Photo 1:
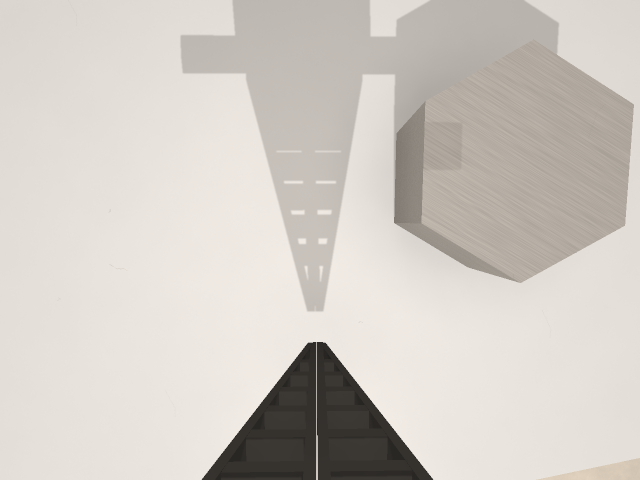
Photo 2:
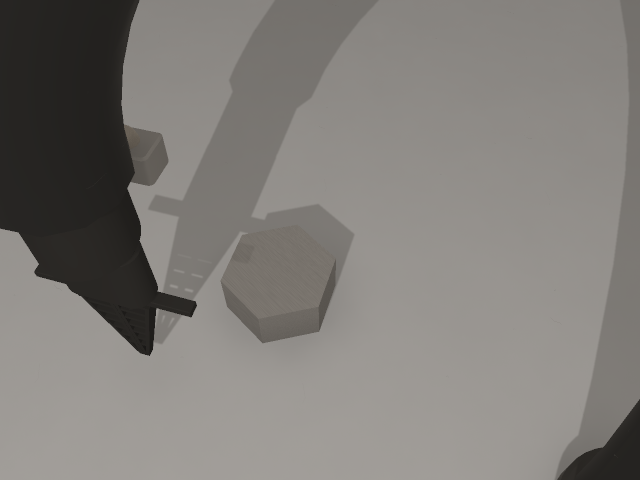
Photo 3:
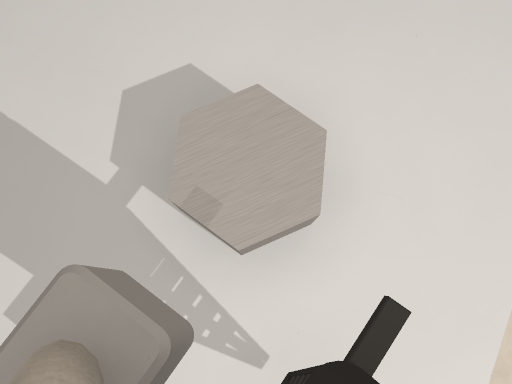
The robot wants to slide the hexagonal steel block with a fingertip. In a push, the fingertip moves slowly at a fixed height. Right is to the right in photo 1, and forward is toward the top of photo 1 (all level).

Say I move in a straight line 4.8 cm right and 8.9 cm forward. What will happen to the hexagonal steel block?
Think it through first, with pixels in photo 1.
The push goes from (316, 348) to (423, 154).
In photo 1, it goes mostly up.
The center of mass is at (495, 173). Projected to the push's height, it's at (486, 175).
The push's line passes left of the center of mass.
Pushing up, left of the center of mass, turns it clockwise.
Answer: It slides, and turns clockwise by about 30° (seen from above).

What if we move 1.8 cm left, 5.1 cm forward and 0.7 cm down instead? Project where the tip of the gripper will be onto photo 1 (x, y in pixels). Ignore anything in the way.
(279, 237)
